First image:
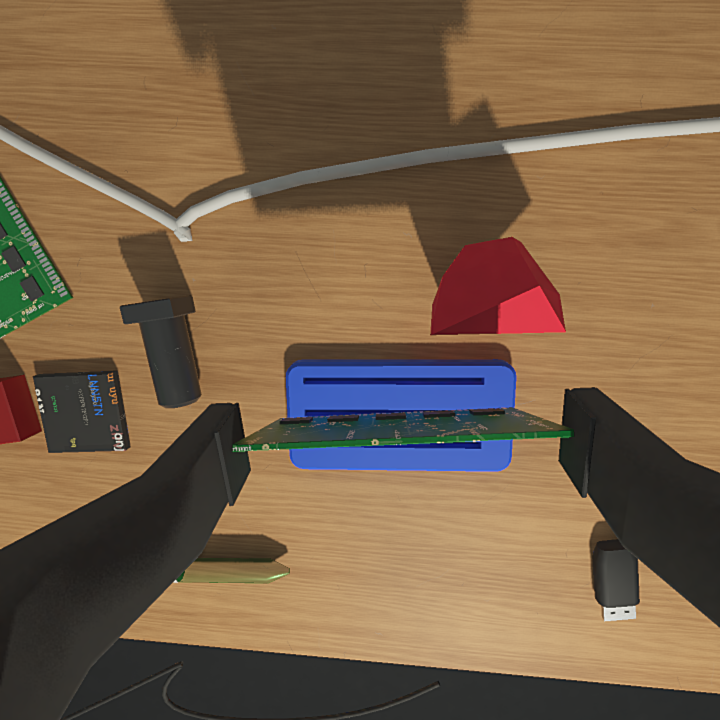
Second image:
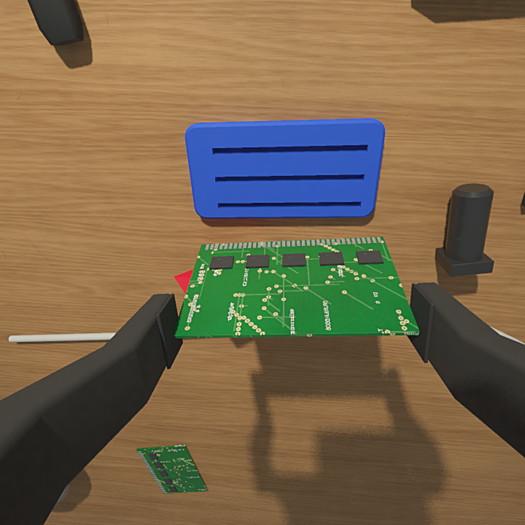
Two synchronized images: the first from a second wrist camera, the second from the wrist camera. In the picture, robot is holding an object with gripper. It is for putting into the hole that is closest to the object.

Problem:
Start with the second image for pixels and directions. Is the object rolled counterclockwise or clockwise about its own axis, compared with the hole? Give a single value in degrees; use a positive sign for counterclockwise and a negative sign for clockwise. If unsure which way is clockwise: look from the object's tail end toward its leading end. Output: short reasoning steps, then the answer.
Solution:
Across its leading end, its midline runs from x=205, y=245 to x=378, y=238
Matched to the hole, that would run from x=204, y=241 to x=378, y=241
So it's rolled about 3° counterclockwise
=> +3

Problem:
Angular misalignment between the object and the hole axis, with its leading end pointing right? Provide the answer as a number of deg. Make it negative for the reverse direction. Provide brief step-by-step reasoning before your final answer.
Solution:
Leading end at x=289, y=241
30 mm back along its center line: x=290, y=294
If it were straight, that would be at x=291, y=280
The difference has a component of 1.2 px left
At about 2.95 px/mm, that's 1.2 / 2.95 = 0.4 mm
Its tail end leans asin(0.4 / 30) = 1° that way, so its leading end points right
=> +1

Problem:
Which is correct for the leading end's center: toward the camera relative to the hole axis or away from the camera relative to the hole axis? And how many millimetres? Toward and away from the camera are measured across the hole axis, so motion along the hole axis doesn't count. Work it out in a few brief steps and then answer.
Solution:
The second image: leading end at x=289, y=241, hole at x=288, y=205
The first image: leading end at x=394, y=415, hole at x=392, y=381
Let g be the gap along the axis, d the offset away from the second image's camera, and s the offset to the right in the second image
s ≈ 0.0 mm
In the second image it looks 15.0 mm out along the axis: 0.33 g + 0.95 d = 15.0
In the first image it looks 11.0 mm out along the axis: 0.25 g - 0.97 d - 0.01 s = 11.0
Solving: g = 44.8 mm, d = 0.2 mm
=> 0.2 mm away

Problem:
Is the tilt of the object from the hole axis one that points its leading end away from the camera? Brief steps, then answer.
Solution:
Leading end at x=289, y=241
30 mm back along its center line: x=290, y=294
If it were straight, that would be at x=291, y=280
The difference has a component of 15.1 px away from the camera
At about 2.46 px/mm, that's 15.1 / 2.46 = 6.1 mm
Its tail end leans asin(6.1 / 30) = 12° that way, so its leading end points toward the camera
=> No
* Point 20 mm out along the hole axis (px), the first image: x=393, y=394
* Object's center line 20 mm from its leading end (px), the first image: x=396, y=423
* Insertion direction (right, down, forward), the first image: [0.06, -0.20, 0.98]
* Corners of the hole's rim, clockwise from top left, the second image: x=217, y=203, x=361, y=201, x=360, y=207, x=218, y=208
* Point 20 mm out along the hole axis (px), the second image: x=289, y=219
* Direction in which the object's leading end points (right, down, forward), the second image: [0.05, -0.65, 0.76]
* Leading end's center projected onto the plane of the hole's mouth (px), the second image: x=288, y=205
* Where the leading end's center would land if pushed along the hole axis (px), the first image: x=392, y=380
